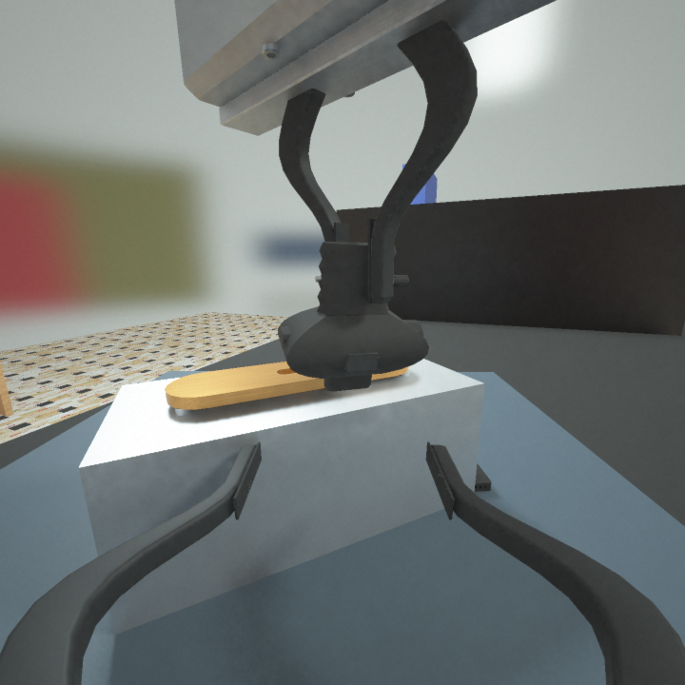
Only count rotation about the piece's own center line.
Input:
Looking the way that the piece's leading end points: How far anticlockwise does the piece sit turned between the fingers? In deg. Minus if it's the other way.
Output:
-30
